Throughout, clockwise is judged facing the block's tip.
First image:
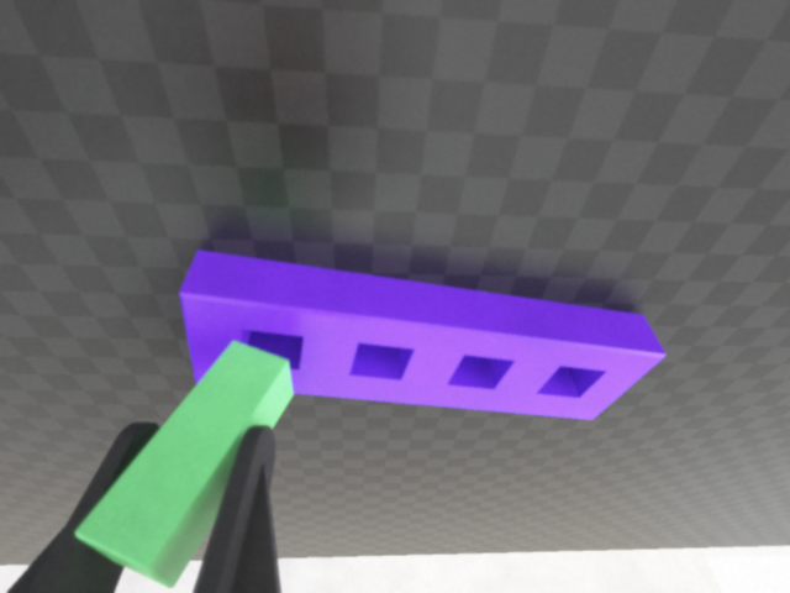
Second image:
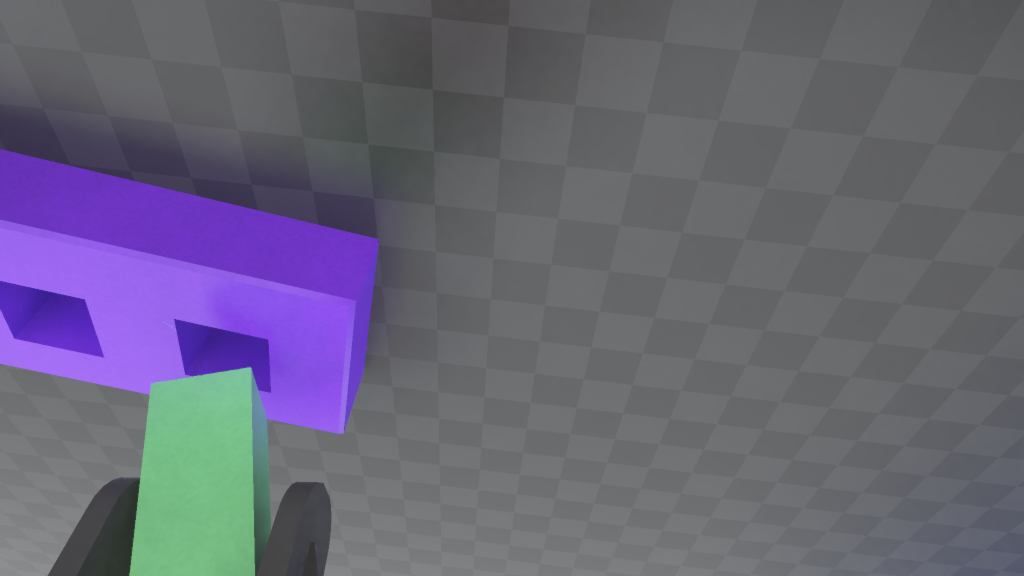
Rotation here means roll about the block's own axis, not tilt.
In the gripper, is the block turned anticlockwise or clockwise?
anticlockwise
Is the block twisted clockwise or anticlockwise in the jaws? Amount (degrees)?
anticlockwise, 5 deg
